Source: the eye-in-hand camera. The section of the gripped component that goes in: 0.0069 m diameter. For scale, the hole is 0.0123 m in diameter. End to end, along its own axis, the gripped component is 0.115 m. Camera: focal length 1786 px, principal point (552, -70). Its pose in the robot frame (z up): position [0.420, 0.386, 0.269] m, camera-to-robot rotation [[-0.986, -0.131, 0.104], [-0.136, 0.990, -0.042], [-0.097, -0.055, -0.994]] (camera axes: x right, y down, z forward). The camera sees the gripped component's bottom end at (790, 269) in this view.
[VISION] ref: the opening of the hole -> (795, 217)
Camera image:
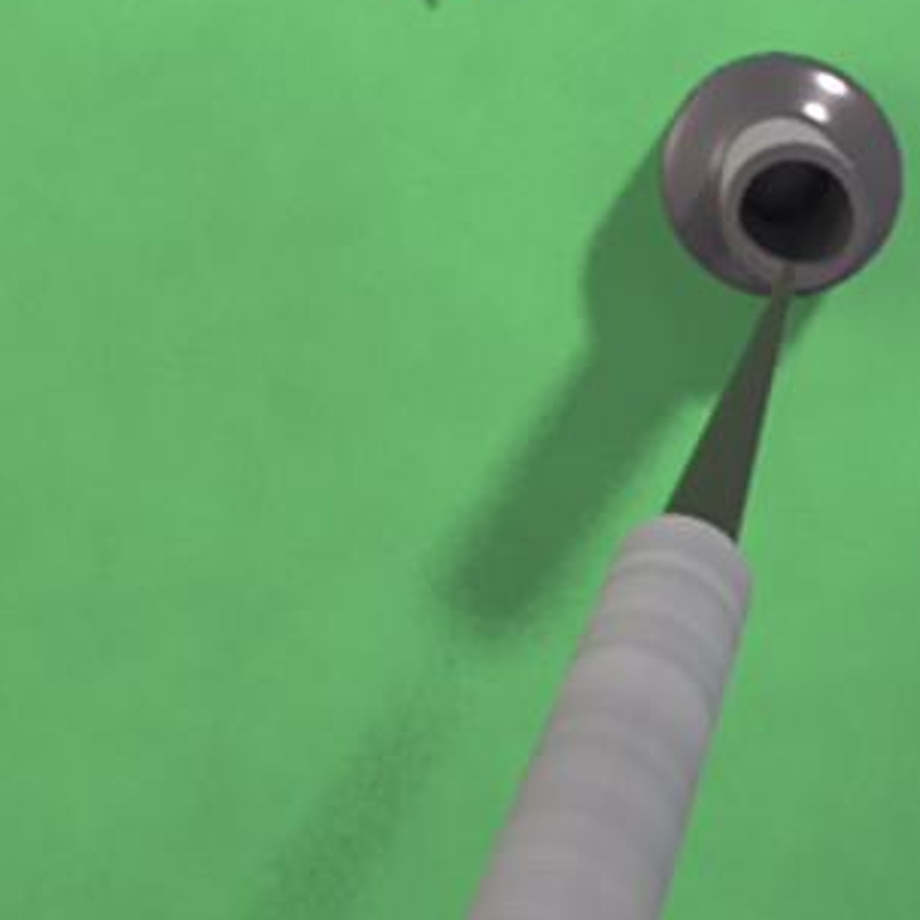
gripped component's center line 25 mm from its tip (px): (743, 403)
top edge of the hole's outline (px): (795, 158)
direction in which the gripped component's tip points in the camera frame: [0.29, -0.29, 0.91]
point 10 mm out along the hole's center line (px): (799, 227)
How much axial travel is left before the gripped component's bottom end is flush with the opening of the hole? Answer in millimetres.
Unclear when looking along the axis: roughly 4 to 24 mm. A look from the side would settle it.
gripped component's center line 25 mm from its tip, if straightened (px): (800, 308)
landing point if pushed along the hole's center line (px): (786, 255)
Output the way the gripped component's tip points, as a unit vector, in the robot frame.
[-0.15, -0.37, -0.92]
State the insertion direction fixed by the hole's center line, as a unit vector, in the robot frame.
[0.00, 0.00, -1.00]
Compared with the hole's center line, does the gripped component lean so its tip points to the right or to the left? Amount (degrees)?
11° right
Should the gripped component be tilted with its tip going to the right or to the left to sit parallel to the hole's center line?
left
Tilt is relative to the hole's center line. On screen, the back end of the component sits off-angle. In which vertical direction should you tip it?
Up
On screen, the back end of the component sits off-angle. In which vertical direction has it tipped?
Down
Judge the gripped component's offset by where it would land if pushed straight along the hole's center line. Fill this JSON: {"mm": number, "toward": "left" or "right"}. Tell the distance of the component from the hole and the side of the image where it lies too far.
{"mm": 1.0, "toward": "left"}
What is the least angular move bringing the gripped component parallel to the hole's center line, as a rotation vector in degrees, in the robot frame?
[22, -9, 0]
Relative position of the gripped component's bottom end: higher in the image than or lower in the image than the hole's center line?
lower
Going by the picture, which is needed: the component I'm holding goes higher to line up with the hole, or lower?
higher
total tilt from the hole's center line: 23°
